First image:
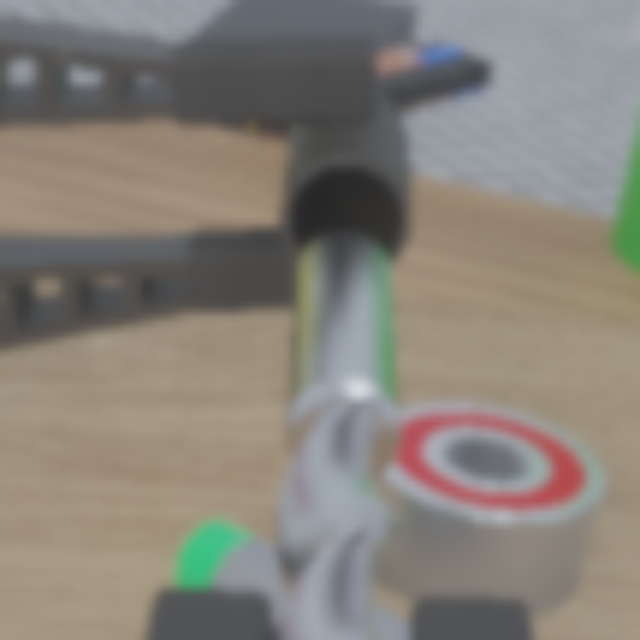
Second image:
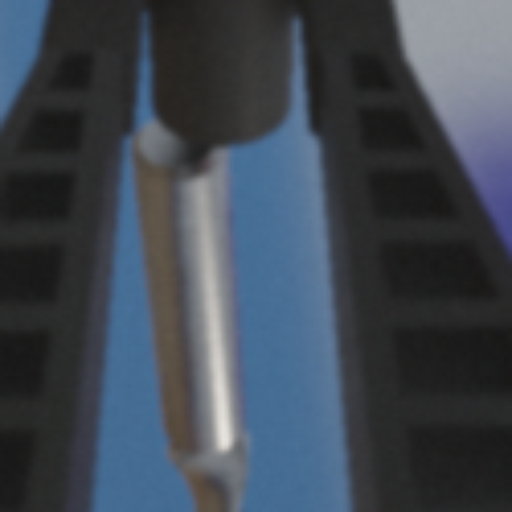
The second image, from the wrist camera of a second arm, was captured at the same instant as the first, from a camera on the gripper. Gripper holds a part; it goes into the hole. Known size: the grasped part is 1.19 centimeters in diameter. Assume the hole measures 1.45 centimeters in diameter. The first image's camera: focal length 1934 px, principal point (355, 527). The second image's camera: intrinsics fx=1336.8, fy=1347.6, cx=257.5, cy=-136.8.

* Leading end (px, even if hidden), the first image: (344, 275)

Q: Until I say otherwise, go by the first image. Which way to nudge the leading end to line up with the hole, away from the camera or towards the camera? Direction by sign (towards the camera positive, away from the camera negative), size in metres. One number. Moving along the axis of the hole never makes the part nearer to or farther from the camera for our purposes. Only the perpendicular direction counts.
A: 0.0052

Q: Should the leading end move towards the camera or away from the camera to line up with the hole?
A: Towards
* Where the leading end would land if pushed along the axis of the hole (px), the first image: (345, 258)
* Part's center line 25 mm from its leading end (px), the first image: (343, 343)
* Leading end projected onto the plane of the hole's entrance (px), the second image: (177, 100)
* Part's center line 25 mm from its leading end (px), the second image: (191, 282)
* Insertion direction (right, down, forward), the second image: [0.02, -0.86, -0.51]
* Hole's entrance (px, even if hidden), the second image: (221, 98)
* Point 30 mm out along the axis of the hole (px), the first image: (342, 308)
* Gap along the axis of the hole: 0.0061 m
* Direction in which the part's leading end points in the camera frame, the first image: [0.00, -0.42, 0.91]
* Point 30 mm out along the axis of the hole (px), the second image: (220, 276)
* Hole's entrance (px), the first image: (346, 219)
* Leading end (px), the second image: (178, 139)

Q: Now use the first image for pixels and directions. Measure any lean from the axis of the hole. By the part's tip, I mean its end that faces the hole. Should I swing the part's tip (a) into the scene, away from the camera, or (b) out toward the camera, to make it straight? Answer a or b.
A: b
